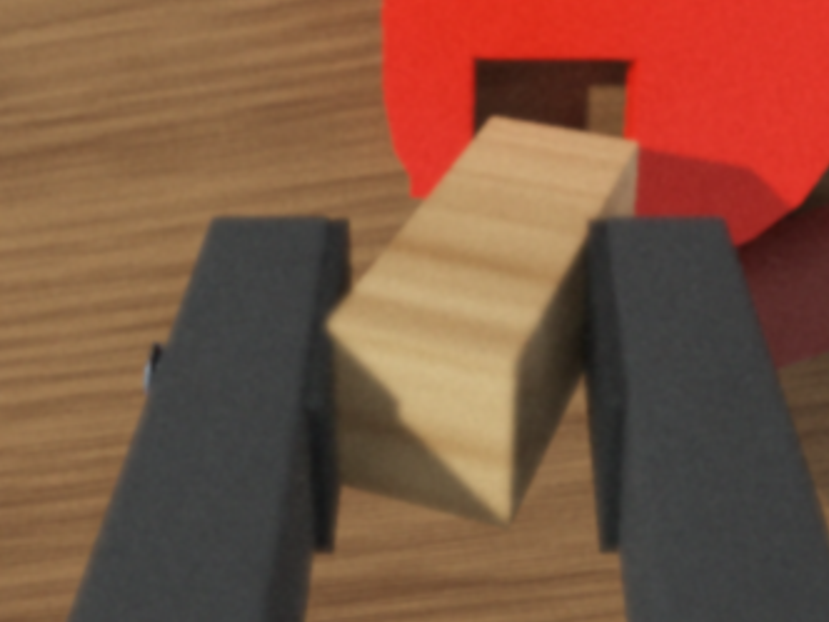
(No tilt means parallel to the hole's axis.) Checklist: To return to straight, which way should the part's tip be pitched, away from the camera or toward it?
The tip should be pitched 8.5° toward the camera.
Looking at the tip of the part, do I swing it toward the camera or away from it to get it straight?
Toward
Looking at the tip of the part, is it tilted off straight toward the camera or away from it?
Away
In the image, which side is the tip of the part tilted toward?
Right
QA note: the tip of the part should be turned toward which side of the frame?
Left
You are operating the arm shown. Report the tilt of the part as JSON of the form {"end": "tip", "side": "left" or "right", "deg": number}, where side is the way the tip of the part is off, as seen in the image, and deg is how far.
{"end": "tip", "side": "right", "deg": 18.9}
